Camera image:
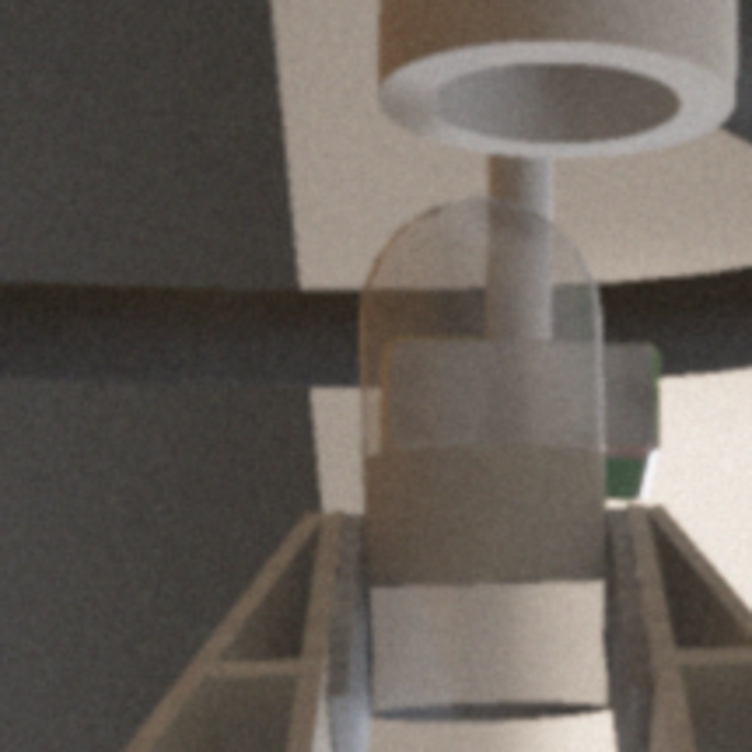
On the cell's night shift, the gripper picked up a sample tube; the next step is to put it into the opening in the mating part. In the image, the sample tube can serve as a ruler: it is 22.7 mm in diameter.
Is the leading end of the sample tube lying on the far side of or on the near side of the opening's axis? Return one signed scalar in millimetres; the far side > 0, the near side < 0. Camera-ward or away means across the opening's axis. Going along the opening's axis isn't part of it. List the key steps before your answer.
Tip at (477, 203), opening at (555, 106)
Gap along the axis ≈ 9.3 mm
Pushed straight in, it lands at (479, 105)
Its miss has a component of 0.7 px to the far side
Scale that way ≈ 3.44 px/mm
Offset = 0.7 / 3.44 = 0.2 mm
Answer: 0.2
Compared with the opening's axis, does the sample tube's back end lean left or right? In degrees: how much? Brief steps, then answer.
Tip at (477, 203)
30 mm back along its center line: (485, 522)
If it were straight, that would be at (472, 522)
The difference has a component of 13.4 px right
At about 10.64 px/mm, that's 13.4 / 10.64 = 1.3 mm
Its back end leans asin(1.3 / 30) = 2° that way, so its tip points left
Answer: Right, 2°
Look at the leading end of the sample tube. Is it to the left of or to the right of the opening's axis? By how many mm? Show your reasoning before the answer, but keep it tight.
Tip at (477, 203), opening at (555, 106)
Gap along the axis ≈ 9.3 mm
Pushed straight in, it lands at (479, 105)
Its miss has a component of 76.4 px left
Scale that way ≈ 10.62 px/mm
Offset = 76.4 / 10.62 = 7.2 mm
Answer: Left, 7.2 mm
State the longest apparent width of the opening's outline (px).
251 px
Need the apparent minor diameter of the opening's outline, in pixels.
81 px
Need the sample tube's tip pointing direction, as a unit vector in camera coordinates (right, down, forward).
[-0.03, -1.00, 0.01]
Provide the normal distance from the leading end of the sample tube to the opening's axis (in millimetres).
7.2 mm
